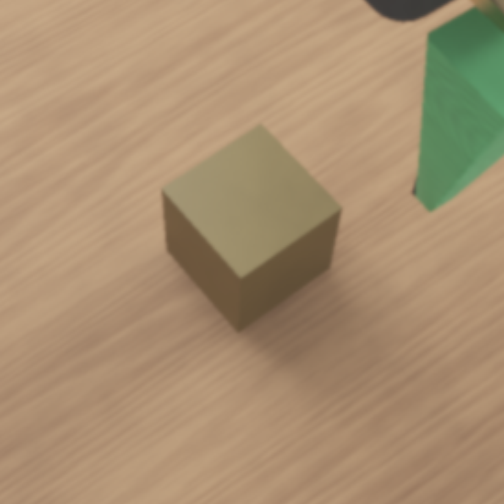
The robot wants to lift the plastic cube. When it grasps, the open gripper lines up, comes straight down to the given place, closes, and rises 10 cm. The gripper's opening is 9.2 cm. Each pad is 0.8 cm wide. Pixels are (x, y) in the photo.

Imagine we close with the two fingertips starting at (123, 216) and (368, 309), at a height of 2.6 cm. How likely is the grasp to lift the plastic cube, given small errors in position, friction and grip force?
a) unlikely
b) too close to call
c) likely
b
